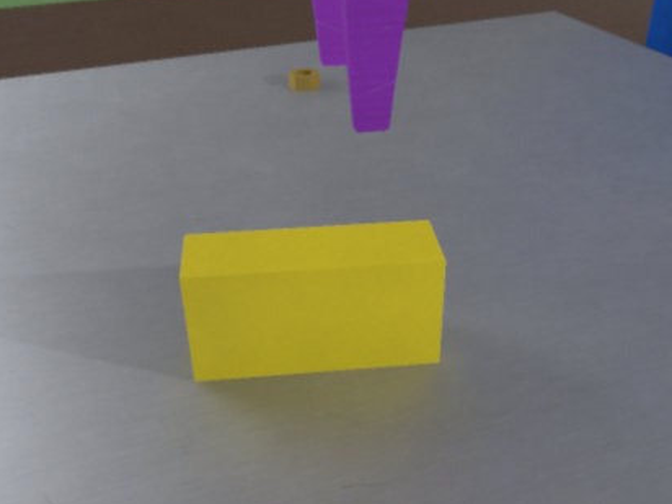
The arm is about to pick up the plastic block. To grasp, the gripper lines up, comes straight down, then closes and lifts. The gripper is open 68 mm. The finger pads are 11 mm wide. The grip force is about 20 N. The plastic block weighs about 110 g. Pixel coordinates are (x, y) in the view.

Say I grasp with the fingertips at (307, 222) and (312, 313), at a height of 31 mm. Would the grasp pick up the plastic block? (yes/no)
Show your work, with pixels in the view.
Way in: clear.
The fingers overlap it by 14 mm from their tips.
Width at the pads: 30 mm
Once gripped, the pads press on it head-on.
Weight: about 110 g
Center of mass: (313, 299), 1 mm horizontally from the middle of where it's gripped
The pads can hold that.
Answer: yes
